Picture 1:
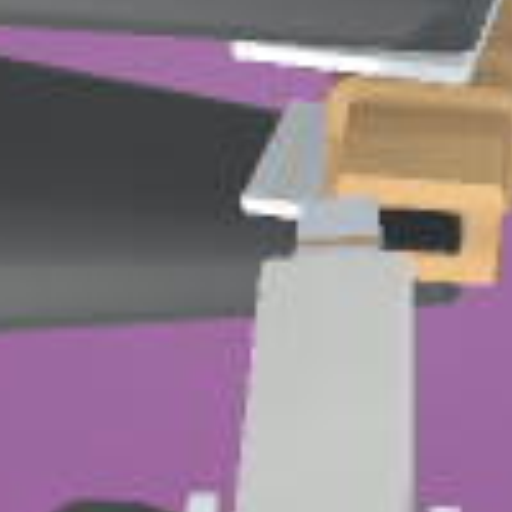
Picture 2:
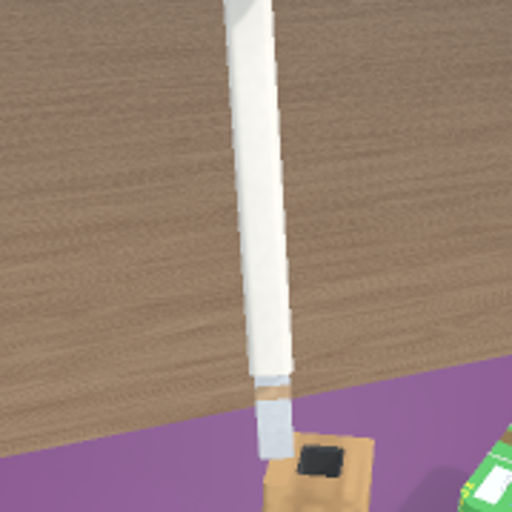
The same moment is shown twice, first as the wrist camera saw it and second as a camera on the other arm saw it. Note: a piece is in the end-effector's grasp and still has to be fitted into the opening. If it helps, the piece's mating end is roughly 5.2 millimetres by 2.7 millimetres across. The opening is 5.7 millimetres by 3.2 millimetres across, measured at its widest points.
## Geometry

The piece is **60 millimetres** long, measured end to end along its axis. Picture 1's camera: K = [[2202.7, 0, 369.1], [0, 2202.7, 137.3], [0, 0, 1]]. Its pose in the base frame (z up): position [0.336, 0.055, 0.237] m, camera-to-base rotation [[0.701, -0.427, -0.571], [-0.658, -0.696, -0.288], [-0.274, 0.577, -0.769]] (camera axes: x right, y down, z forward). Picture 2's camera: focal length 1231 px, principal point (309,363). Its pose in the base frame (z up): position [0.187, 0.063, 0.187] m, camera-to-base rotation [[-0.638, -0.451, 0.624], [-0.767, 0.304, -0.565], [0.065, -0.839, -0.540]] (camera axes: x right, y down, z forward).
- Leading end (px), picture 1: (340,215)
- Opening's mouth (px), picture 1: (417,230)
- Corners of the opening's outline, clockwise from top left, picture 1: (377,209), (460,215), (456,252), (375,245)
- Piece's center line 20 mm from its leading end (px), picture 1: (330,392)
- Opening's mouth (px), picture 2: (321,460)
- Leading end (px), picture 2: (276,447)
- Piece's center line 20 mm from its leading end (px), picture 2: (261,202)
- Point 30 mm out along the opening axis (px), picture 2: (341,107)
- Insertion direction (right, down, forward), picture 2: [-0.05, 0.94, 0.35]
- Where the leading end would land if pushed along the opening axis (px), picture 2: (274,483)
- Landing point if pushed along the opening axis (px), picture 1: (343,185)
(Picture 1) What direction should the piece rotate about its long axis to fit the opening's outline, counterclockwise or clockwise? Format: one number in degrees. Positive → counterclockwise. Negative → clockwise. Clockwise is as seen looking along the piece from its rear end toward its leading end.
-7
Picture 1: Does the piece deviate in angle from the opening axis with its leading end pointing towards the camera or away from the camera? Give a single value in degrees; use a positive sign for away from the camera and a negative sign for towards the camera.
6
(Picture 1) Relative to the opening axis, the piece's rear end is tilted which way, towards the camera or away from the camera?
Towards
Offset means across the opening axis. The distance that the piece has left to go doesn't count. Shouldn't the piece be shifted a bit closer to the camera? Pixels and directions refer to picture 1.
No
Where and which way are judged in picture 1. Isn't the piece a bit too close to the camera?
Yes
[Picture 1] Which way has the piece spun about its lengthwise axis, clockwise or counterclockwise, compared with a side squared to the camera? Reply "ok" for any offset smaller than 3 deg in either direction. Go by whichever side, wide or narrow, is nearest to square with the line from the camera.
Counterclockwise
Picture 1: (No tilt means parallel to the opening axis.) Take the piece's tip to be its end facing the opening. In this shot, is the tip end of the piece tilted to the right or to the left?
It's tilted to the left.
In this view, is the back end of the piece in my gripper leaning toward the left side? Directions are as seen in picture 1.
No
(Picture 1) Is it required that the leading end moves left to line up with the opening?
No
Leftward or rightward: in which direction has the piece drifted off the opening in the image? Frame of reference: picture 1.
Leftward
